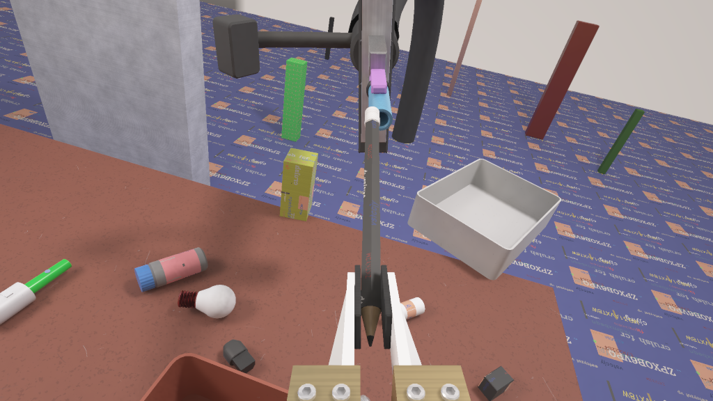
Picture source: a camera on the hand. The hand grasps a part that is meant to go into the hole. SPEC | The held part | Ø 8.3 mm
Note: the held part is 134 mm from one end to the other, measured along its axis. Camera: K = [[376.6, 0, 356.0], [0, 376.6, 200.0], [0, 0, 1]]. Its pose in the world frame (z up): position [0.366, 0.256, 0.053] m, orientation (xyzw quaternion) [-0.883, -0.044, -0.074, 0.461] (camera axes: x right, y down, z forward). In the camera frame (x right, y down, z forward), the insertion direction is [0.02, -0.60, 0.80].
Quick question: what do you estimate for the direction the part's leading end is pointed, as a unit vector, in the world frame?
[-0.01, 0.98, 0.21]
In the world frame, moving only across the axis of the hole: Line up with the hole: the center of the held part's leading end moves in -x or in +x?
+x
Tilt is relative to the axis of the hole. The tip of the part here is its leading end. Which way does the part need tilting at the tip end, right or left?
Left
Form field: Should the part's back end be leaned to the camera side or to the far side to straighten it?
The back end should be leaned 10° to the camera side.
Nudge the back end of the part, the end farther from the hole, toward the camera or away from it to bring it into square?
Toward the camera
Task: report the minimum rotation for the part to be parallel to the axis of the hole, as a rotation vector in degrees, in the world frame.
[-10, 0, -1]
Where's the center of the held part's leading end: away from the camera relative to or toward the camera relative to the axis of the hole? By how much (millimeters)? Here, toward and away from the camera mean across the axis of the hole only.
6.5 mm toward
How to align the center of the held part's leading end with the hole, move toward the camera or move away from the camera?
Away
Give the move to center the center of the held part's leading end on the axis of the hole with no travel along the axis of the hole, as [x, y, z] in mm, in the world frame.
[6.1, 0.2, -5.1]
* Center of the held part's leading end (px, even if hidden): (372, 111)
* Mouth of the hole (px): (380, 120)
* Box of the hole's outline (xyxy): [373, 112, 388, 126]
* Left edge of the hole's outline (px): (373, 120)
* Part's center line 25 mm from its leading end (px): (372, 139)
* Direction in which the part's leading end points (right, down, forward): [0.03, -0.73, 0.68]
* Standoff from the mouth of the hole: 2.3 mm
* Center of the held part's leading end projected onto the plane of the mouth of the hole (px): (372, 110)
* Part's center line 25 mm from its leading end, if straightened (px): (373, 131)
